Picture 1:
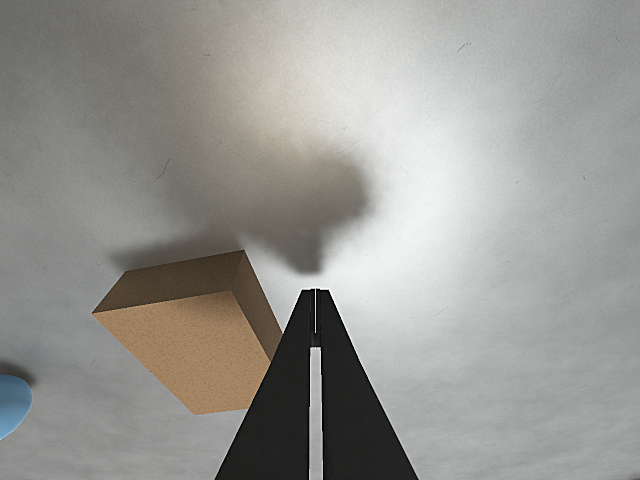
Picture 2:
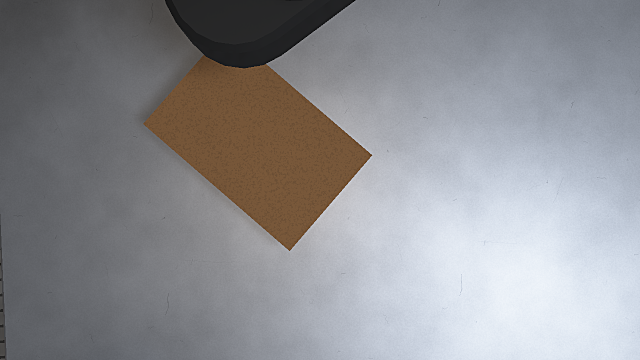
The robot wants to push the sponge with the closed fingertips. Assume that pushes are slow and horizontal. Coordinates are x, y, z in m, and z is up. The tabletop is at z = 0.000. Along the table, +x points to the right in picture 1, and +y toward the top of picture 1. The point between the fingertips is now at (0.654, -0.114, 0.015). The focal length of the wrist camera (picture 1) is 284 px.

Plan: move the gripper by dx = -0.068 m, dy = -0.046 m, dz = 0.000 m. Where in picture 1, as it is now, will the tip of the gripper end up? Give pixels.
(209, 348)

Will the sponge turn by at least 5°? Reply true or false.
false

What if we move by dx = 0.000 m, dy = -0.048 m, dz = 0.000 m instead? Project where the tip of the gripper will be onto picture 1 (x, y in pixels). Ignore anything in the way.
(315, 348)

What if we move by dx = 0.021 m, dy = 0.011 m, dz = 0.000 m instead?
(354, 281)
